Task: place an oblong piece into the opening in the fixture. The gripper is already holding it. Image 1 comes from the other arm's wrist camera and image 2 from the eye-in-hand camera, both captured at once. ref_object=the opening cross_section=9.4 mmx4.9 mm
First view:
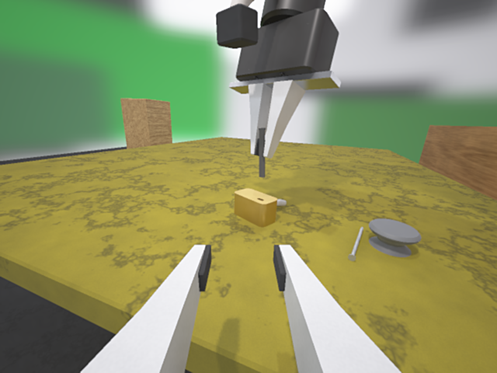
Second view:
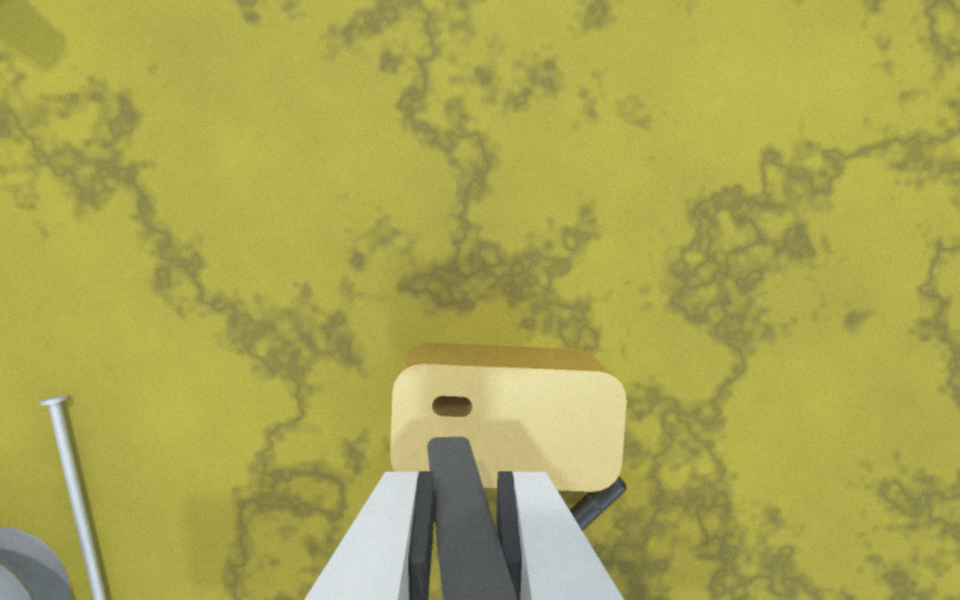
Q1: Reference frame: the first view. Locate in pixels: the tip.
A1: (262, 177)

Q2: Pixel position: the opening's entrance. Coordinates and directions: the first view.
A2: (260, 199)

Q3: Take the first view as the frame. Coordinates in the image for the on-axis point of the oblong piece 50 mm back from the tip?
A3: (262, 132)

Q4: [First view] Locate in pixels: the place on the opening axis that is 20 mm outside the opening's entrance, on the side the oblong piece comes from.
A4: (261, 183)

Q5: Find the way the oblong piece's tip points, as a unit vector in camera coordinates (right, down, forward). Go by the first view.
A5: [0.02, 0.97, 0.23]

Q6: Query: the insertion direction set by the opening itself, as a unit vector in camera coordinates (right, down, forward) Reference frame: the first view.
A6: [-0.04, 0.95, 0.30]

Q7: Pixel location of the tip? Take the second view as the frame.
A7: (448, 446)

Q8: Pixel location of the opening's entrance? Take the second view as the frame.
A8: (452, 406)

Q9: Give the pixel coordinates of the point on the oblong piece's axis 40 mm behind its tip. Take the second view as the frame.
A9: (470, 554)

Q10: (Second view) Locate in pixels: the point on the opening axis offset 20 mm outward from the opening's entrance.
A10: (449, 433)

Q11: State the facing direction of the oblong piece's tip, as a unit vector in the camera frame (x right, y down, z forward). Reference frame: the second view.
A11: [-0.12, -0.11, 0.99]

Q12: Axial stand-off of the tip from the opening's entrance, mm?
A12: 27.4 mm

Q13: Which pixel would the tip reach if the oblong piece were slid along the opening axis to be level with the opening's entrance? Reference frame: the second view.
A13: (452, 407)

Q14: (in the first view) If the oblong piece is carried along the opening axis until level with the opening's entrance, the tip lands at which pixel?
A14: (260, 199)

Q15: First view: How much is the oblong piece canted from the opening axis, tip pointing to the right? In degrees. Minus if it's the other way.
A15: 4

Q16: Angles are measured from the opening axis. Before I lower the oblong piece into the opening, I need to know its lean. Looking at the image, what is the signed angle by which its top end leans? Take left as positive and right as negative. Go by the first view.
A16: 4°

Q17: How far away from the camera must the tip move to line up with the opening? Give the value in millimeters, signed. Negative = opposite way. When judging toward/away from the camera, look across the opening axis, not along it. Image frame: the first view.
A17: -0.2

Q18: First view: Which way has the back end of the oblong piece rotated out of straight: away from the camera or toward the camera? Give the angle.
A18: Away from the camera, 4°

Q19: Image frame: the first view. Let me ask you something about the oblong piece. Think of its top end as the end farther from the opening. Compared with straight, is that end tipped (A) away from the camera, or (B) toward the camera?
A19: A
